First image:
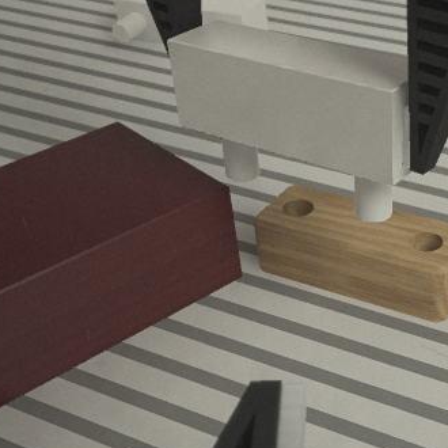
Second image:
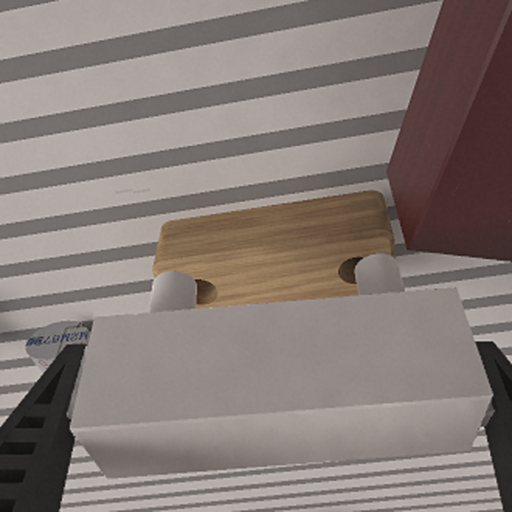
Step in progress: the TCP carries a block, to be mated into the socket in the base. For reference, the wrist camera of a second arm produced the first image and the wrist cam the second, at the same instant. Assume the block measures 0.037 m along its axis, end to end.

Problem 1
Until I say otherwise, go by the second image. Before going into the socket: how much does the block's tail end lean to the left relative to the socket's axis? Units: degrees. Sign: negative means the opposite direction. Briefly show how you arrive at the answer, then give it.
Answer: Leading end at (275, 275)
30 mm back along its center line: (282, 405)
If it were straight, that would be at (276, 399)
The difference has a component of 5.4 px to the right
At about 6.0 px/mm, that's 5.4 / 6.0 = 0.9 mm
Its tail end leans asin(0.9 / 30) = 2° that way, so its leading end points to the left
=> -2
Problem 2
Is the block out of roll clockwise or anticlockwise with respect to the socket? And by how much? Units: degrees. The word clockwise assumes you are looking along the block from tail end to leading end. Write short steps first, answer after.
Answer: Across its leading end, its midline runs from (154, 285) to (396, 265)
Matched to the socket, that would run from (157, 293) to (397, 256)
So it's rolled about 6° clockwise
=> 6° clockwise
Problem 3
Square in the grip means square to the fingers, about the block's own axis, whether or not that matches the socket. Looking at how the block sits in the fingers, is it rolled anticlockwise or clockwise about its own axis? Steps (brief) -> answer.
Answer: Across its leading end, its midline runs from (154, 285) to (396, 265)
Square in the fingers, that would run from (152, 280) to (395, 271)
So it's rolled about 4° anticlockwise
=> anticlockwise
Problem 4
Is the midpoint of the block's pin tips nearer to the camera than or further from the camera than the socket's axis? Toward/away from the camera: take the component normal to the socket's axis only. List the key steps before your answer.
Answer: The second image: leading end at (275, 275), socket at (277, 281)
The first image: leading end at (305, 194), socket at (360, 224)
Let g be the gap along the axis, d the offset away from the second image's camera, and s the offset to the right in the second image
s ≈ -0.4 mm
In the second image it looks -1.2 mm out along the axis: 0.69 g + 0.72 d = -1.2
In the first image it looks -13.4 mm across the axis (right is positive): 0.63 d - 0.78 s = -13.4
Solving: g = 21.0 mm, d = -21.8 mm
=> nearer
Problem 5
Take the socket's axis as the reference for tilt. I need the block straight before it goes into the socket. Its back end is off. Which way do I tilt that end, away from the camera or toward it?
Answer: Toward the camera.
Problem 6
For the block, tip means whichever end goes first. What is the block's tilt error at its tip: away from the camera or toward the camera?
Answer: The tip is off by 3° toward the camera.
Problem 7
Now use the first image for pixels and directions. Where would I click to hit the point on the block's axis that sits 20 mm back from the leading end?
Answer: (300, 120)
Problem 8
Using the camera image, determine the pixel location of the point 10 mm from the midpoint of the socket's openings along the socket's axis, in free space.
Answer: (359, 193)
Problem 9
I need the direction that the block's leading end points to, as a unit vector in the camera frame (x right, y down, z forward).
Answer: [0.01, 0.82, 0.58]
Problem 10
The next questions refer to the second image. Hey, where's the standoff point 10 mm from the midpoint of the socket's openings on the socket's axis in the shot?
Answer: (277, 310)
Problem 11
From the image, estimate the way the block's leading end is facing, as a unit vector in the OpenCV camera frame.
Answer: [-0.05, -0.75, 0.65]
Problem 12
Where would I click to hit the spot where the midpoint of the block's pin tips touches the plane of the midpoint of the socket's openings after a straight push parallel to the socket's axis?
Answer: (274, 213)
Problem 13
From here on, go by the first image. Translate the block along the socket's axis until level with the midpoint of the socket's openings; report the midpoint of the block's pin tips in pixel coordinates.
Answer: (311, 261)
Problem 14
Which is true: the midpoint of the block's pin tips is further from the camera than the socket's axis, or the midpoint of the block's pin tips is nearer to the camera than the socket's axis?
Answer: nearer
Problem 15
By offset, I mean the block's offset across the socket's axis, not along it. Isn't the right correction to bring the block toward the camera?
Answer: No
